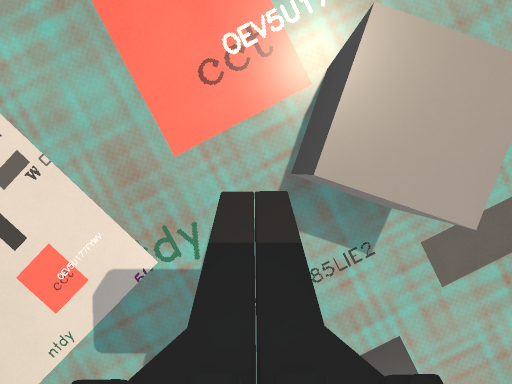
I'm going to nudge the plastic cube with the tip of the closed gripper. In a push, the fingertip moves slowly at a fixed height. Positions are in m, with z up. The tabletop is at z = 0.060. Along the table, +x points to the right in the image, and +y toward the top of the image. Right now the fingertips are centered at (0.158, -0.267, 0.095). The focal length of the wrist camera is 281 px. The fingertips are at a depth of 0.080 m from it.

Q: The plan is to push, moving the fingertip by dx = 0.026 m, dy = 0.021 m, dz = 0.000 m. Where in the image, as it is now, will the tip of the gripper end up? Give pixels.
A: (349, 150)

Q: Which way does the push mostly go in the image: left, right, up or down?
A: right

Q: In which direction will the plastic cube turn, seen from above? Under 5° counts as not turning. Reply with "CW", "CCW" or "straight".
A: CW

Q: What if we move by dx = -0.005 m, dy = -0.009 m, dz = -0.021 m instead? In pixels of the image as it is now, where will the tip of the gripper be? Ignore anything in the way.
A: (239, 238)

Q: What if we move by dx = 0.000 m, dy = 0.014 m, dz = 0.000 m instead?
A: (254, 175)

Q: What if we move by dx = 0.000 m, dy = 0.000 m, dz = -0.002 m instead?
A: (254, 222)

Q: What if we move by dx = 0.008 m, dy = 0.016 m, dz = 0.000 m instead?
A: (283, 167)

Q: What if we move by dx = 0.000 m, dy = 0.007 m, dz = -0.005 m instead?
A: (254, 198)
